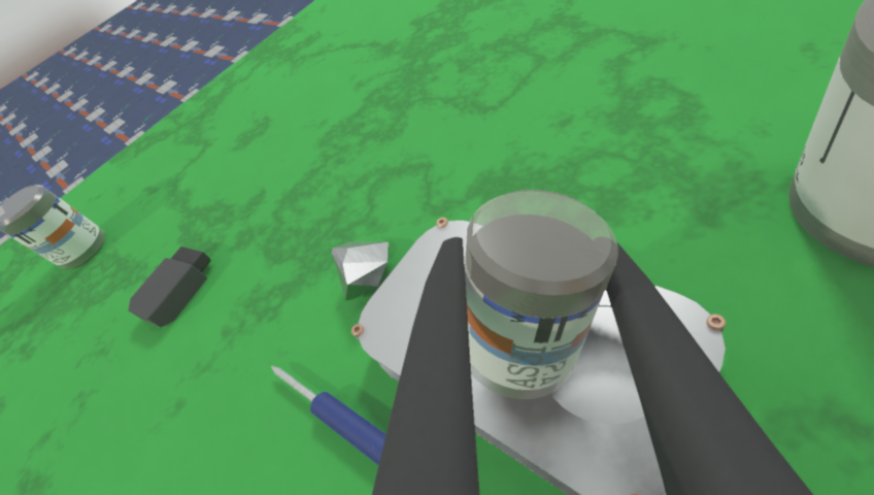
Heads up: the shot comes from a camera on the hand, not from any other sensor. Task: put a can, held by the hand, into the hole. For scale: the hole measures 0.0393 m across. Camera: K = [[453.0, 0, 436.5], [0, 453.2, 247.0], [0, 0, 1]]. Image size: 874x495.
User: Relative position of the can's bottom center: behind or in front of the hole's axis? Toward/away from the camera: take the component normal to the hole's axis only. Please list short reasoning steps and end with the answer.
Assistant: Bottom at (515, 349), hole at (602, 359)
Gap along the axis ≈ 13.0 mm
Pushed straight in, it lands at (522, 366)
Its miss has a component of 7.6 px away from the viewer
Scale that way ≈ 3.0 px/mm
Offset = 7.6 / 3.0 = 2.5 mm
Answer: behind
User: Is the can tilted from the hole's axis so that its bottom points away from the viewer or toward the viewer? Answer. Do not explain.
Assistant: toward
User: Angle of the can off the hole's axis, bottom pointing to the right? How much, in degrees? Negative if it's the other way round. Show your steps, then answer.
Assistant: Bottom at (515, 349)
30 mm back along its center line: (530, 285)
If it were straight, that would be at (495, 298)
The difference has a component of 36.3 px to the right
At about 3.92 px/mm, that's 36.3 / 3.92 = 9.3 mm
Its back end leans asin(9.3 / 30) = 18° that way, so its bottom points to the left
Answer: -18
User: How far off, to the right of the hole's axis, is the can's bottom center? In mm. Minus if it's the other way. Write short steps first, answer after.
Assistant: Bottom at (515, 349), hole at (602, 359)
Gap along the axis ≈ 13.0 mm
Pushed straight in, it lands at (522, 366)
Its miss has a component of 79.2 px to the left
Scale that way ≈ 3.21 px/mm
Offset = 79.2 / 3.21 = 24.7 mm
Answer: -24.7
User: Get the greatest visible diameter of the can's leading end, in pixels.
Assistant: 102 px
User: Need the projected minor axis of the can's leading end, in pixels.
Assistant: 84 px
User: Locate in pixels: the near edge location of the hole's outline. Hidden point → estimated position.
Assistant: (622, 423)
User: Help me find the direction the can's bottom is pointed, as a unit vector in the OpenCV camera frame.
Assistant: [0.00, 0.71, 0.70]
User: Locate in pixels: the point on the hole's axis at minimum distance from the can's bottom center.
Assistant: (601, 341)
